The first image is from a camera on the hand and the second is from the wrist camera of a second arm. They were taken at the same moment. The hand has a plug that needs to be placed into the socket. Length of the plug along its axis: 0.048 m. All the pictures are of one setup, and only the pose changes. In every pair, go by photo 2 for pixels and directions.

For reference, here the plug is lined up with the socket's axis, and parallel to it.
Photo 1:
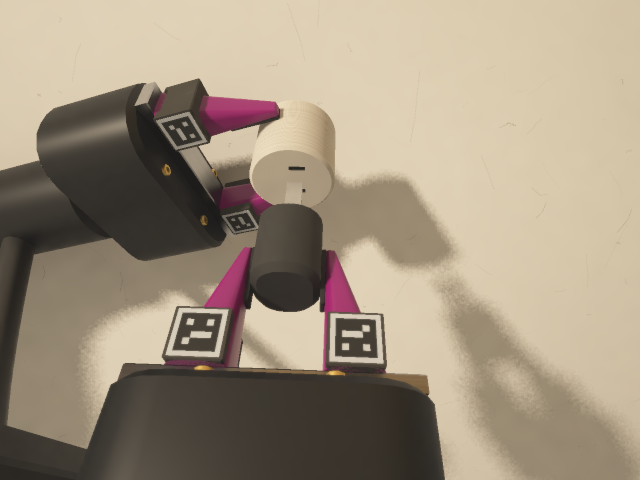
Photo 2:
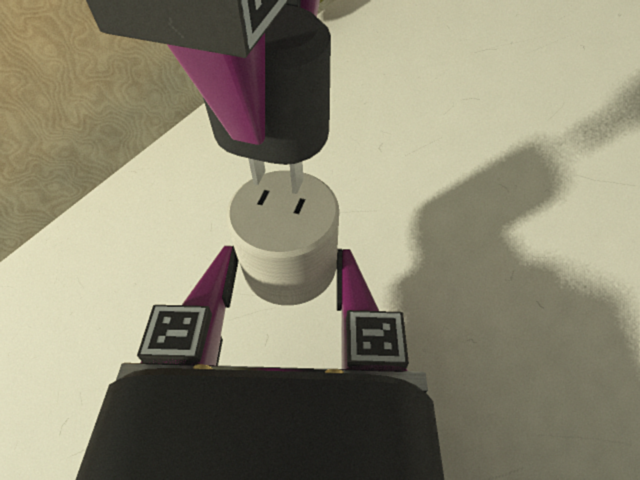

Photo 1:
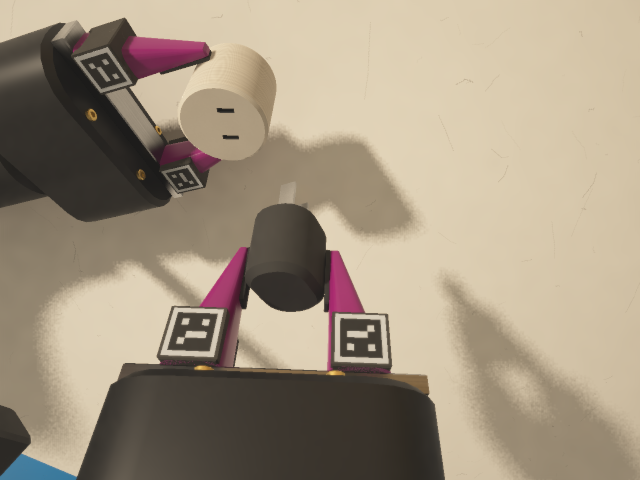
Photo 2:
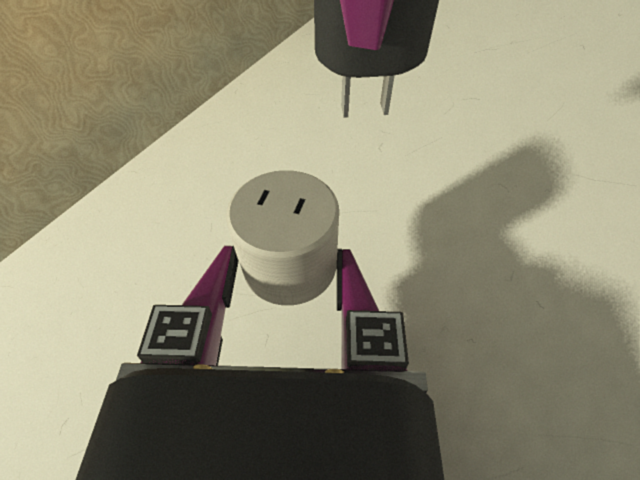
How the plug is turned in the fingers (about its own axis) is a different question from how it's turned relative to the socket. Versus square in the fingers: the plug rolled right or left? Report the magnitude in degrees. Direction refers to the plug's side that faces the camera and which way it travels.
Right, 23°

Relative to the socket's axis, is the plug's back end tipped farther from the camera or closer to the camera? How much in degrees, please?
0°

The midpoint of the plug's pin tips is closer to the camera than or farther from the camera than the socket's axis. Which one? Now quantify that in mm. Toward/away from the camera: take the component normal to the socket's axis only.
Farther, 21.2 mm
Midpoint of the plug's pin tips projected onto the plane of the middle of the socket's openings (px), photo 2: (359, 156)

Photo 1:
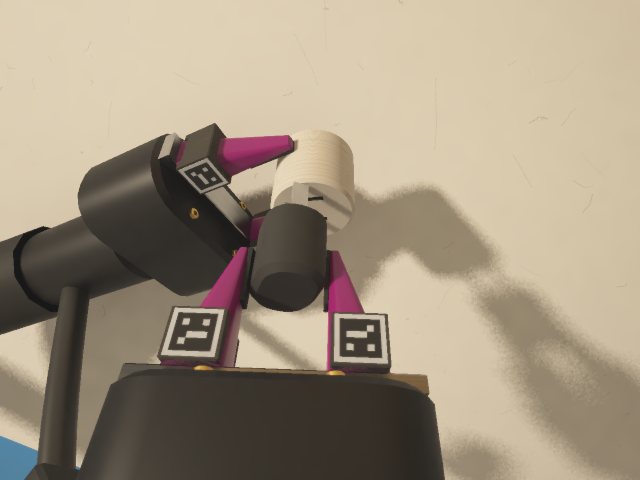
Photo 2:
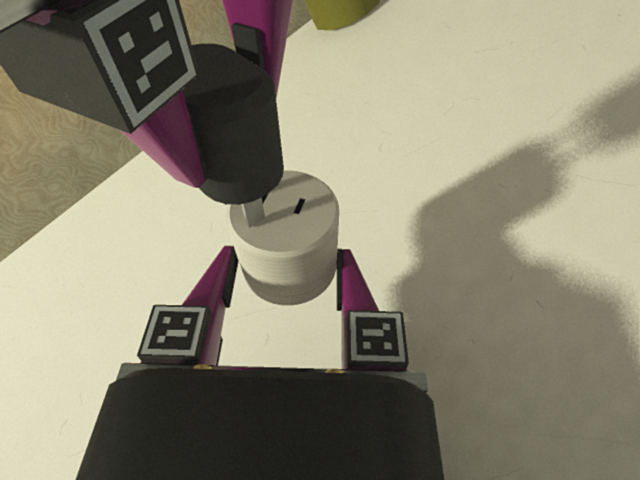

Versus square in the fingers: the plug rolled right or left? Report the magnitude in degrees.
Left, 20°

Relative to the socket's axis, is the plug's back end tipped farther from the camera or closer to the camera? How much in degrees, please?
0°

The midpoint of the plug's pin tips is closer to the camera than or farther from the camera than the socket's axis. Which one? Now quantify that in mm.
Closer, 1.3 mm
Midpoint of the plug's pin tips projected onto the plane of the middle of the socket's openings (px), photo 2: (244, 211)

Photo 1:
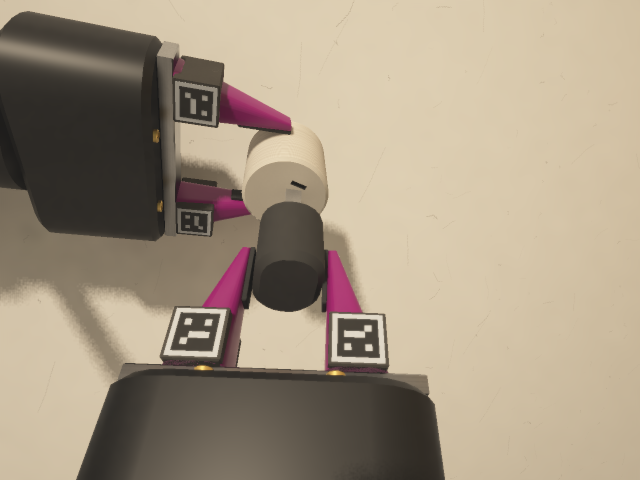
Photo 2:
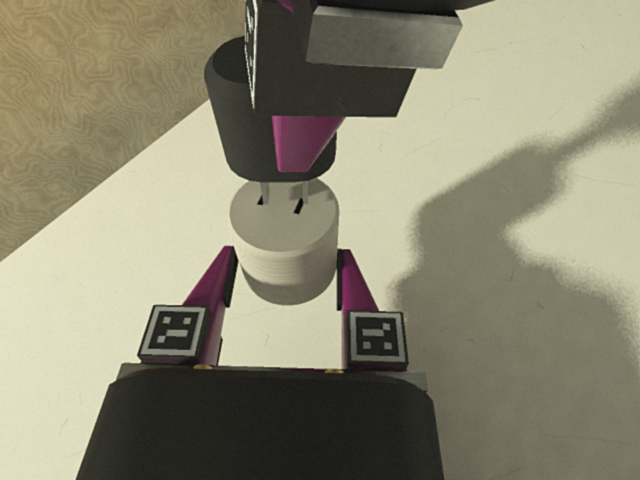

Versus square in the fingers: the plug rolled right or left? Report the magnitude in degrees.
Left, 10°

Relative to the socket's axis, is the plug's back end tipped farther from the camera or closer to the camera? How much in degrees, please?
Closer, 1°
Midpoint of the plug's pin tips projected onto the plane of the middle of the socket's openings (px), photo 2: (286, 201)
